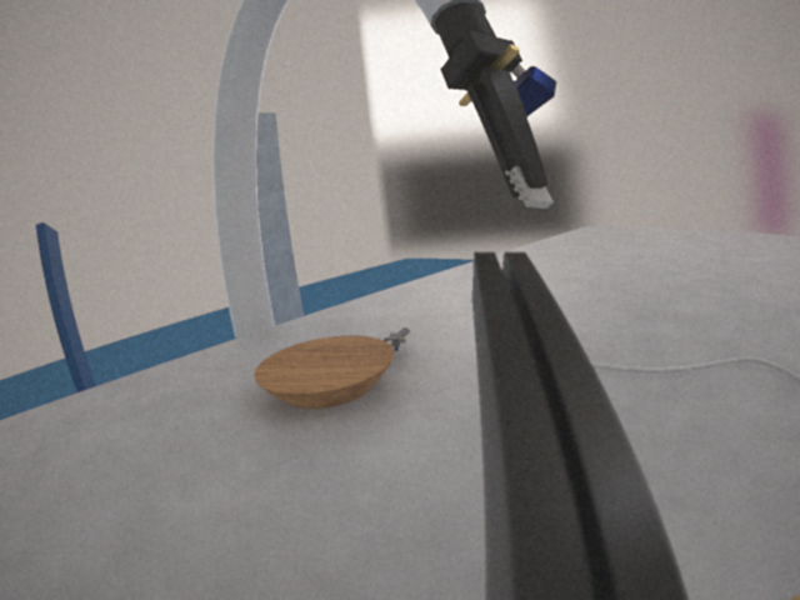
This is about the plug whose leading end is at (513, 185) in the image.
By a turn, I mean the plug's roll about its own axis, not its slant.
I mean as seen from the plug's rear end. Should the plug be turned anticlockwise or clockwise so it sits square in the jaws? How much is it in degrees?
anticlockwise, 14 degrees
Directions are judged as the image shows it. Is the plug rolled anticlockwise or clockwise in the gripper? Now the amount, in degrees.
anticlockwise, 14 degrees
